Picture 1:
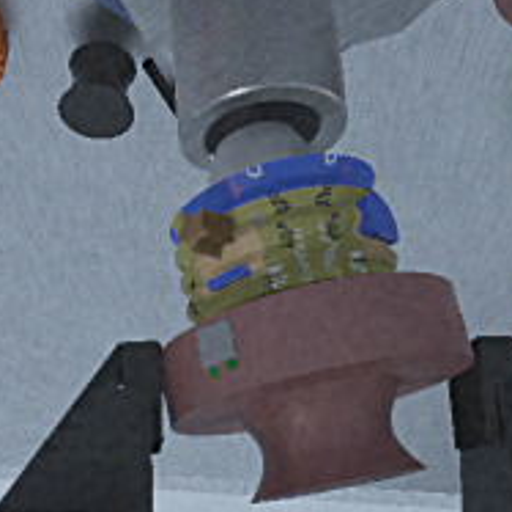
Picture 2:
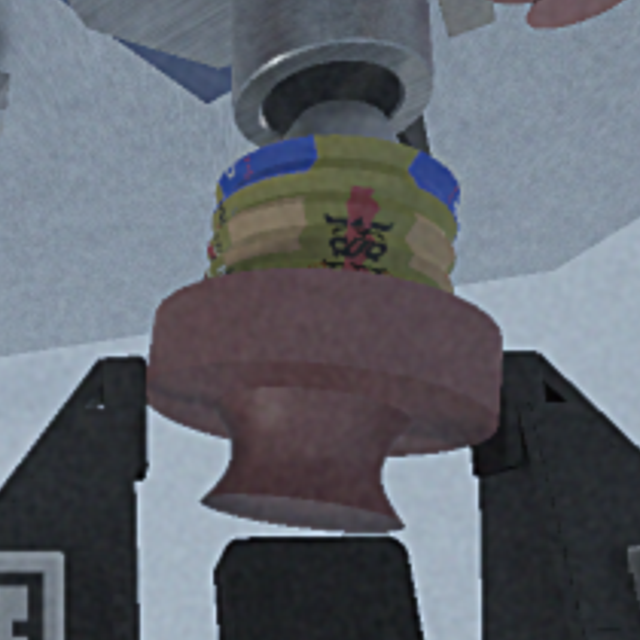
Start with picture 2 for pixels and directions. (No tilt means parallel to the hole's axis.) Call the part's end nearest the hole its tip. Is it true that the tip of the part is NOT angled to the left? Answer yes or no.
yes
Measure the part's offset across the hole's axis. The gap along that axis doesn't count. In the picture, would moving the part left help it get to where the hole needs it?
Yes
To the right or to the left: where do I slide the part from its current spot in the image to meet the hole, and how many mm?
To the left, 1 mm
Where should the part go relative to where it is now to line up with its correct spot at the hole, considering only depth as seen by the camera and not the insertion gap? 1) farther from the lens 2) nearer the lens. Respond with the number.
2
